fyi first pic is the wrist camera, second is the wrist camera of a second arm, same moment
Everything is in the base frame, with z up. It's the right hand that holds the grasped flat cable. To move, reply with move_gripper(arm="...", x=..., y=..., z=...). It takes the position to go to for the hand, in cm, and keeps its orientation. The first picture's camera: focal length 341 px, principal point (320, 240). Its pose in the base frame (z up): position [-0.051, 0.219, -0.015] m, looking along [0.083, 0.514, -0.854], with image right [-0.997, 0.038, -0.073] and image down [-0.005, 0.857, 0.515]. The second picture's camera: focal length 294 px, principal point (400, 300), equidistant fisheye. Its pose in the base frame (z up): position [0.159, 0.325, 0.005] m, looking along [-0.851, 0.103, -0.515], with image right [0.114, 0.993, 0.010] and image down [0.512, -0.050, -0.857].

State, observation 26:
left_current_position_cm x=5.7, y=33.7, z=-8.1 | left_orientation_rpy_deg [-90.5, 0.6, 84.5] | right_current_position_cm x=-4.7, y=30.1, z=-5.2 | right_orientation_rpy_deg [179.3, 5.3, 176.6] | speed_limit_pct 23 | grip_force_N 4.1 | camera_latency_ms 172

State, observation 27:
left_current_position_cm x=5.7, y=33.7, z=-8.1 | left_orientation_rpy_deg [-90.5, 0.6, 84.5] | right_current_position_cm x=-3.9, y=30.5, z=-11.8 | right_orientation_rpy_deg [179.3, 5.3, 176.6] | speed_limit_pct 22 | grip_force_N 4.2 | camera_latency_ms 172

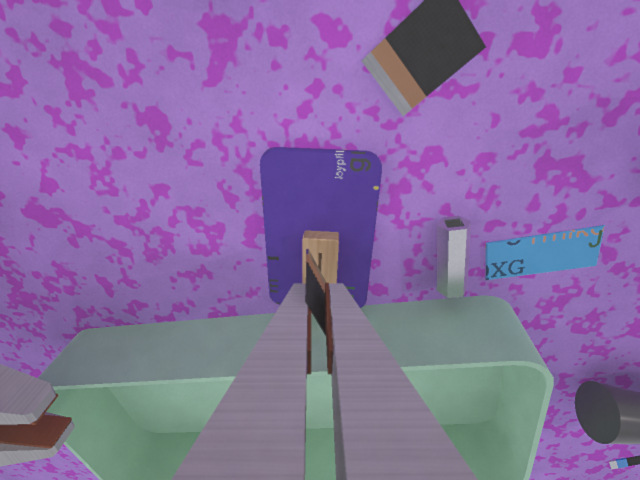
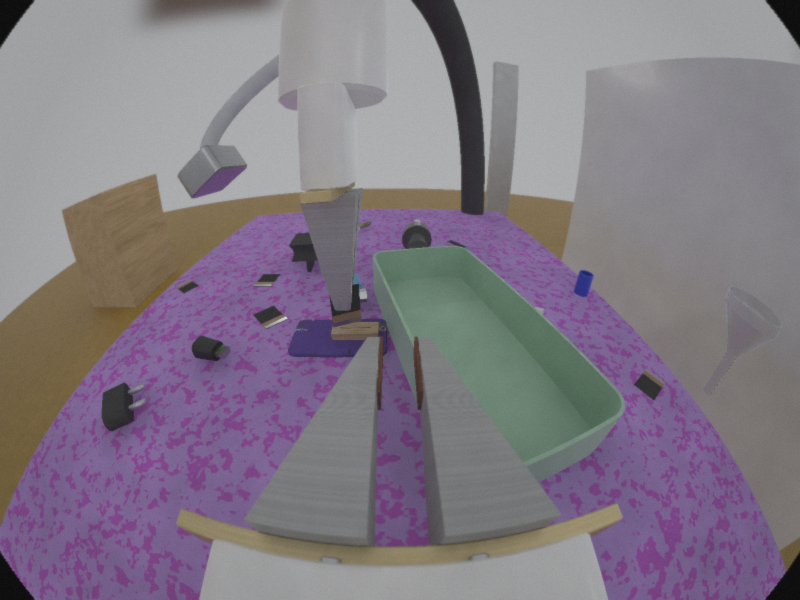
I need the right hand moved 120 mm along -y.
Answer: move_gripper(arm="right", x=-3.9, y=18.5, z=-11.8)
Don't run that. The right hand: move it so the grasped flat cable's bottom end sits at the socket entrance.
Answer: move_gripper(arm="right", x=-3.9, y=31.1, z=-12.2)
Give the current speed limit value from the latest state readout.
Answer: 22%
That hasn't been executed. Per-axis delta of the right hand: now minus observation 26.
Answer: x=0.8, y=0.4, z=-6.6
